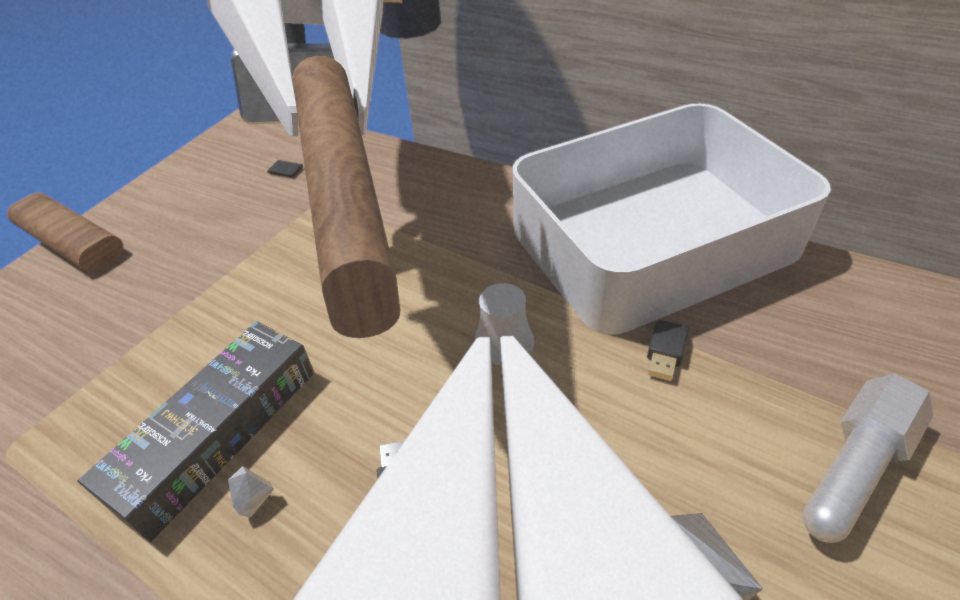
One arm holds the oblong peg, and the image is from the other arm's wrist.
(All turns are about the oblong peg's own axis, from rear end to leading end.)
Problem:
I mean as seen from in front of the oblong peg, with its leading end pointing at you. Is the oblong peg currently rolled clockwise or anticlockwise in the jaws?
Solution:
Anticlockwise
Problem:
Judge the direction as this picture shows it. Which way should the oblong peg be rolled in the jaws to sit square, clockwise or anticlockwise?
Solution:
Clockwise
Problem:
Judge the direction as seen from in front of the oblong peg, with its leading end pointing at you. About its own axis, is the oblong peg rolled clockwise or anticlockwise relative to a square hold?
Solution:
Anticlockwise
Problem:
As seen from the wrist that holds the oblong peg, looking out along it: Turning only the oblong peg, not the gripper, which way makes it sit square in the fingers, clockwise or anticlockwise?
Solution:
Anticlockwise
